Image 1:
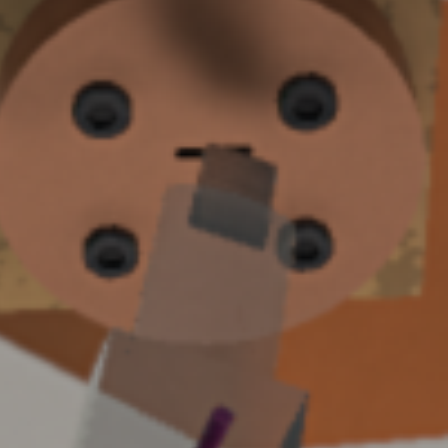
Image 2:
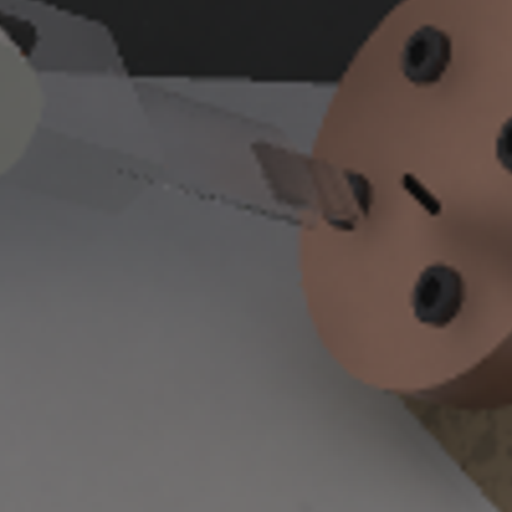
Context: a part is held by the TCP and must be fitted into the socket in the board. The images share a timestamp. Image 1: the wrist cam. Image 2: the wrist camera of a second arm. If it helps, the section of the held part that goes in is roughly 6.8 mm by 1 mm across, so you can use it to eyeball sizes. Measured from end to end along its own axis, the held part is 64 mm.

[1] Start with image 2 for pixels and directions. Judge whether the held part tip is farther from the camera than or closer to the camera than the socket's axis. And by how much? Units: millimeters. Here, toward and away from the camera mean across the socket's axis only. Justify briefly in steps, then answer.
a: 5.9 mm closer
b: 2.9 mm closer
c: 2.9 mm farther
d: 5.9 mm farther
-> Image 2: leading end at [349, 195], socket at [420, 194]
Image 1: leading end at [241, 157], socket at [214, 152]
Let g be the gap along the axis, d the offset away from image 2's camera, and s the offset downward in image 2
s ≈ 2.1 mm
In image 2 it looks 6.0 mm out along the axis: 0.79 g + 0.61 d = 6.0
In image 1 it looks 2.3 mm across the axis (right is positive): 0.97 d - 0.26 s = 2.3
Solving: g = 5.3 mm, d = 2.9 mm
Answer: c

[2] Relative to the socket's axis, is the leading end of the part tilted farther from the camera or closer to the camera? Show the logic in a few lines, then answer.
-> Leading end at [349, 195]
30 mm back along its center line: [99, 115]
If it were straight, that would be at [66, 103]
The difference has a component of 31.1 px closer to the camera
At about 6.27 px/mm, that's 31.1 / 6.27 = 5.0 mm
Its rear end leans asin(5.0 / 30) = 10° that way, so its leading end points farther from the camera
Answer: Farther

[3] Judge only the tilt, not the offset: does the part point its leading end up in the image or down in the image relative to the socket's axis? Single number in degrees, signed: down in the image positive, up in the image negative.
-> 0

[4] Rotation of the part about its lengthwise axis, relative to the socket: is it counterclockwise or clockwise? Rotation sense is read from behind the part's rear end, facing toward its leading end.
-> Clockwise

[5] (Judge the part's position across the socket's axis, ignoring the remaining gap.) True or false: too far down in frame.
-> True

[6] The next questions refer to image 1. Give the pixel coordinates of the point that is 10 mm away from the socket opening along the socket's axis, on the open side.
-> [218, 218]

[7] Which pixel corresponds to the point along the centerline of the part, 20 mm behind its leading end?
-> [212, 311]

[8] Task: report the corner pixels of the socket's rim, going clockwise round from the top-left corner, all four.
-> [175, 148], [252, 145], [252, 157], [175, 159]

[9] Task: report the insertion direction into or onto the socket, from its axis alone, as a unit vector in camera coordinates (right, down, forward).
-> [0.00, -0.66, 0.75]

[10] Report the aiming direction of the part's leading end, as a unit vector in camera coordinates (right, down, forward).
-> [0.15, -0.69, 0.71]

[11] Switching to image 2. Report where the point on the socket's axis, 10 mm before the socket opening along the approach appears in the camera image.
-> [333, 165]

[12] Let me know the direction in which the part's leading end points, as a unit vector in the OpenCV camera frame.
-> [0.63, 0.23, 0.74]

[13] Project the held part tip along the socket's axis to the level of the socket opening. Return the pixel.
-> [394, 210]

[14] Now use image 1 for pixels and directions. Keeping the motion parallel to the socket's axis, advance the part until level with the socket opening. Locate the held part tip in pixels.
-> [238, 123]
